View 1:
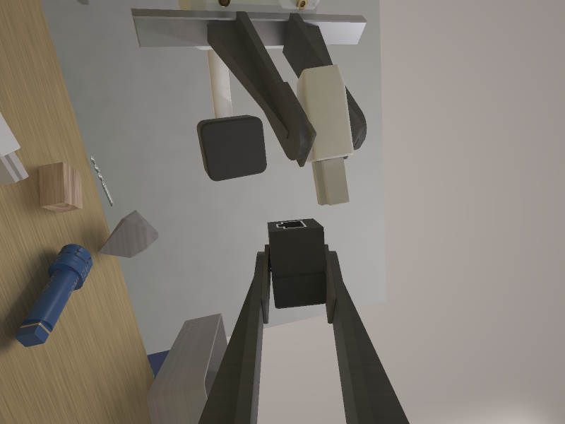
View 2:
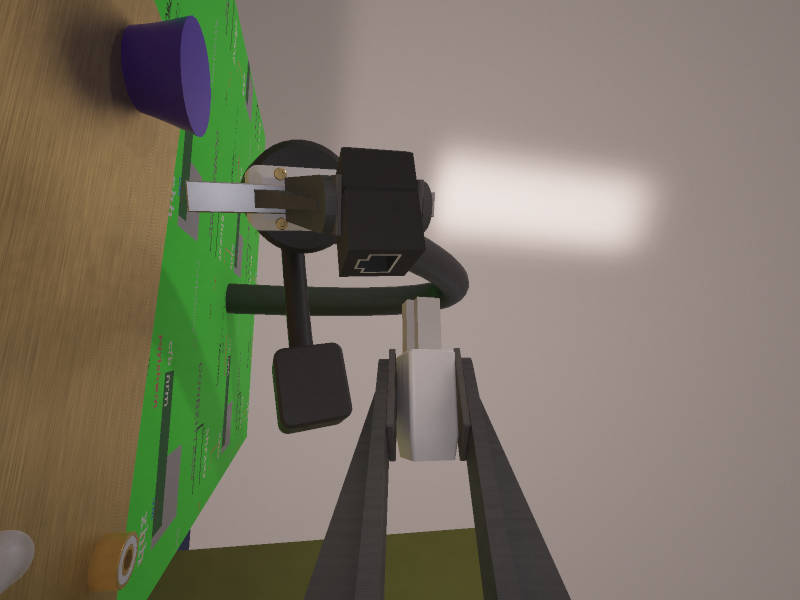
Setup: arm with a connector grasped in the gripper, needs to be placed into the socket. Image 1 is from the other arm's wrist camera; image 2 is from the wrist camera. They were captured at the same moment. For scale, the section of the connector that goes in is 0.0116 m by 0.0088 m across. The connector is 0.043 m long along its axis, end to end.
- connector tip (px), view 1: (334, 202)
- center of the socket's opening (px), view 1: (293, 224)
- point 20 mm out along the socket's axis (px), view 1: (289, 171)
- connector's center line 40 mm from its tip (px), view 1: (317, 82)
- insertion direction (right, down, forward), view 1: [0.07, 0.99, 0.14]
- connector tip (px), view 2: (422, 302)
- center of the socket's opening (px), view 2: (379, 264)
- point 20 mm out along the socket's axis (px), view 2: (387, 338)
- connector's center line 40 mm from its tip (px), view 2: (426, 447)
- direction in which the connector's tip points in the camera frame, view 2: [-0.01, -0.96, 0.28]
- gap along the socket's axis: 0.84 cm
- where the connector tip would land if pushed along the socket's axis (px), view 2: (418, 275)
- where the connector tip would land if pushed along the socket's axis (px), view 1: (336, 226)

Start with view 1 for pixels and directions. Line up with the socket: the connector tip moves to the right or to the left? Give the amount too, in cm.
left, 1.56 cm

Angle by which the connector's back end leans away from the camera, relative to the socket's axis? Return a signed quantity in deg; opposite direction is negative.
-1

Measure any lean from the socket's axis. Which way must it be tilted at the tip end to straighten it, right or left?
left

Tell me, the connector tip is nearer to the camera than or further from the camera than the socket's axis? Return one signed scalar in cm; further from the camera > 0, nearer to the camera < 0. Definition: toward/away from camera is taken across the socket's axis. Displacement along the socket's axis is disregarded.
-0.71

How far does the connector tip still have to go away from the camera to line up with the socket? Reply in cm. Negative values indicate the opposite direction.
0.71
